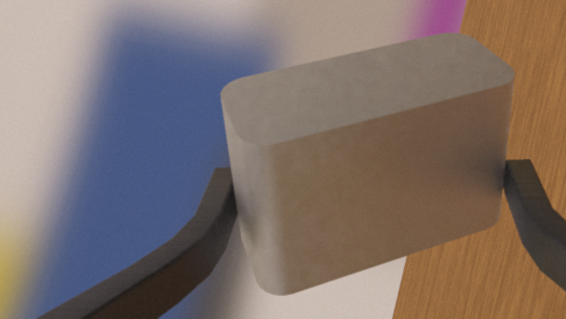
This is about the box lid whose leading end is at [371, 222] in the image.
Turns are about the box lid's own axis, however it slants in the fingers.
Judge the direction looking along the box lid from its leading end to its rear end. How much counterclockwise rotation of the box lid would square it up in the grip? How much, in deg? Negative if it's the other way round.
24

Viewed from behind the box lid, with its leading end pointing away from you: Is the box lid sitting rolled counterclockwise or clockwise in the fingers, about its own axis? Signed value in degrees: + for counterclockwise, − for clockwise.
24

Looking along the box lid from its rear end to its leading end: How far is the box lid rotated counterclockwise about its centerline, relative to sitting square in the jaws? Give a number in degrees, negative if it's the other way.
24

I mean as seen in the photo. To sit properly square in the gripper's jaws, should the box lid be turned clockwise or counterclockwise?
clockwise
